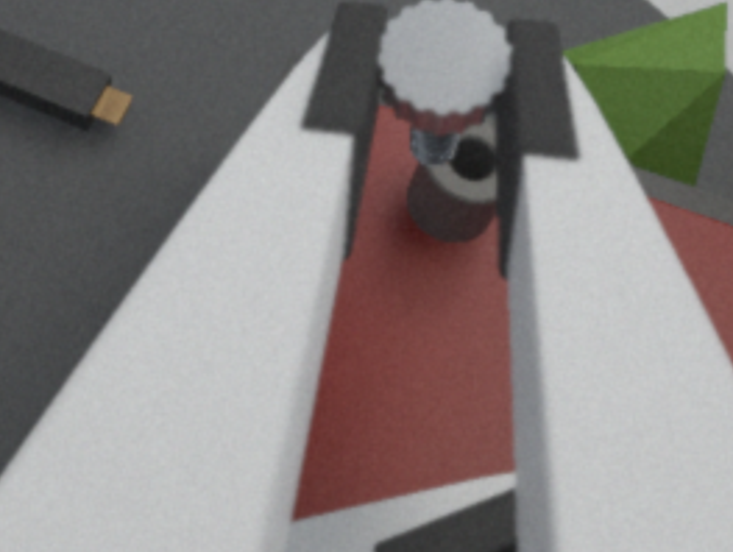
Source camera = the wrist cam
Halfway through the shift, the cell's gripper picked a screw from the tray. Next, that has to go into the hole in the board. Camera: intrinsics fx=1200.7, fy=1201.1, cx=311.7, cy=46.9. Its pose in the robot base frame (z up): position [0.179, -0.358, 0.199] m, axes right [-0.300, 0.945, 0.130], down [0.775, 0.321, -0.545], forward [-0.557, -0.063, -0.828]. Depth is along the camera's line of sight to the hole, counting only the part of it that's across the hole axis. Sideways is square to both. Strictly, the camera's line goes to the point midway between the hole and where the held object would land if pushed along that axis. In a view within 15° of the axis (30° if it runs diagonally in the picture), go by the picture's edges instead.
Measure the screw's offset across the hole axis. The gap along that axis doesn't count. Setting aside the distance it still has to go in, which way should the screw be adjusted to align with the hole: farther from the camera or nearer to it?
Farther
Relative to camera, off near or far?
Near
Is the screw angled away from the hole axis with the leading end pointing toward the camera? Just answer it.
No
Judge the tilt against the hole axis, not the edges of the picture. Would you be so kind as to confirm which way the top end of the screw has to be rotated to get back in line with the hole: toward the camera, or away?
Away
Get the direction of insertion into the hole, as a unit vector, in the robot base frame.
[0.00, 0.00, -1.00]
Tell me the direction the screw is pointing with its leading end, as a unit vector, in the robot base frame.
[-0.11, 0.13, -0.98]
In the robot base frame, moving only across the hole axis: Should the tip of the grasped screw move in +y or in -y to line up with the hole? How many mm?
+y, 6.9 mm
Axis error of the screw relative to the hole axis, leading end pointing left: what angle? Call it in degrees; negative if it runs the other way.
-7
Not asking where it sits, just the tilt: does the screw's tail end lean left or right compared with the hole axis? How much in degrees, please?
Left, 7°
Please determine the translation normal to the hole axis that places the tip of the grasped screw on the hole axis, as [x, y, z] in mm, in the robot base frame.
[-9.9, 6.9, 0.0]
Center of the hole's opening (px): (472, 158)
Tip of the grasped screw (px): (432, 145)
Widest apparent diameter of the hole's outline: 49 px
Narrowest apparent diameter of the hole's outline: 41 px
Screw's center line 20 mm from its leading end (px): (442, 69)
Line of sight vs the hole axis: 32°
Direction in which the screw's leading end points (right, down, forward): [0.03, 0.49, 0.87]
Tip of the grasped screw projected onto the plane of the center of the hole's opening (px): (407, 201)
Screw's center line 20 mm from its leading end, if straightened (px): (471, 59)
